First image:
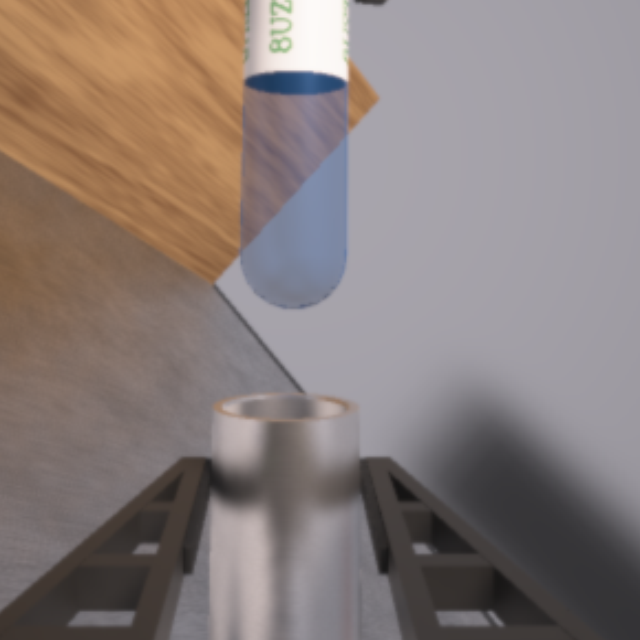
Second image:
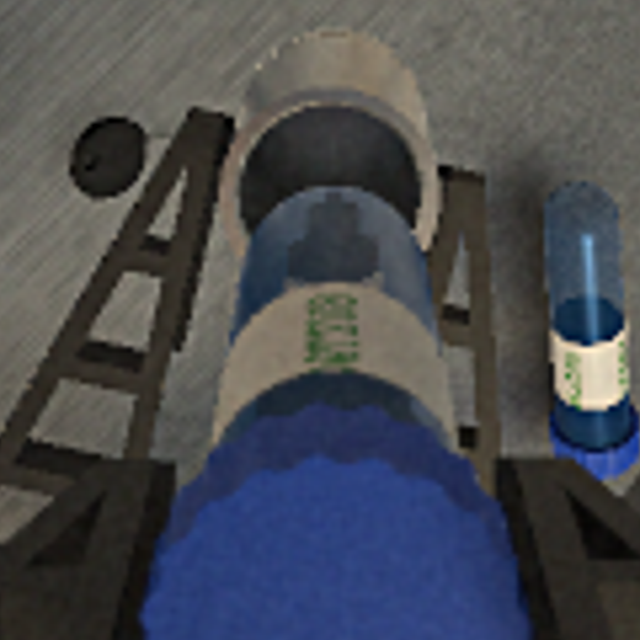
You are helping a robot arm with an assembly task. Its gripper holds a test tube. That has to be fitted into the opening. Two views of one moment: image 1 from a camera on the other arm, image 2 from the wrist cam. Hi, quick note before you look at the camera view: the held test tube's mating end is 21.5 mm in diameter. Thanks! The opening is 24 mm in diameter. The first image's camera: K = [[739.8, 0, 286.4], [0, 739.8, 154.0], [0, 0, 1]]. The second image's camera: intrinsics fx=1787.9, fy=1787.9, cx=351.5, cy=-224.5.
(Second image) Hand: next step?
Shift the test tube 2 mm toward the top of the picture. Then guide it straight in.
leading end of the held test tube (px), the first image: [292, 308]
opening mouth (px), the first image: [286, 405]
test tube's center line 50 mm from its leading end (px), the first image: [295, 63]
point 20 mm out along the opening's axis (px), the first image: [286, 302]
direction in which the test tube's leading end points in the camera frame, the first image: [-0.01, 0.99, -0.14]
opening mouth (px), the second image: [329, 196]
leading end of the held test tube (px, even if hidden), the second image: [333, 255]
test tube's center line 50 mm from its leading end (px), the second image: [334, 413]
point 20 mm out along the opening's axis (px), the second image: [327, 239]
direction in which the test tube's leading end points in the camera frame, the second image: [-0.01, -0.02, 1.00]
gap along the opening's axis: 19 mm
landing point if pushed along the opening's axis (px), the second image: [335, 213]
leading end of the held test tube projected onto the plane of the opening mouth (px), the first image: [292, 407]
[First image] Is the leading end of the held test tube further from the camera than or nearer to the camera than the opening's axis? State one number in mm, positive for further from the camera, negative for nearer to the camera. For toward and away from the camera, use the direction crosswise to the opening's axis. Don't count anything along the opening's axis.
-2
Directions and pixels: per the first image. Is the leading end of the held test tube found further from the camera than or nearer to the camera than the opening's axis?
nearer
